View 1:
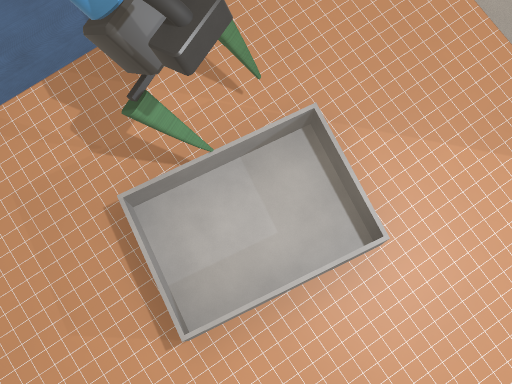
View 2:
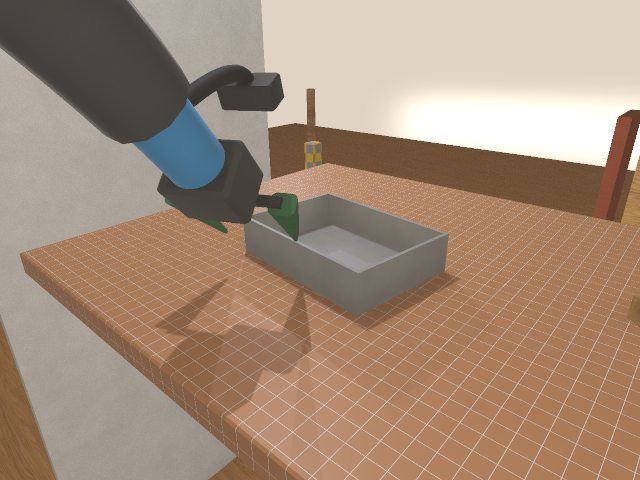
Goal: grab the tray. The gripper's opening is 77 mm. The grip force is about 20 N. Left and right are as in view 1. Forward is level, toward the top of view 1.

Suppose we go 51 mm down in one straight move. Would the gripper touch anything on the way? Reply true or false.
true
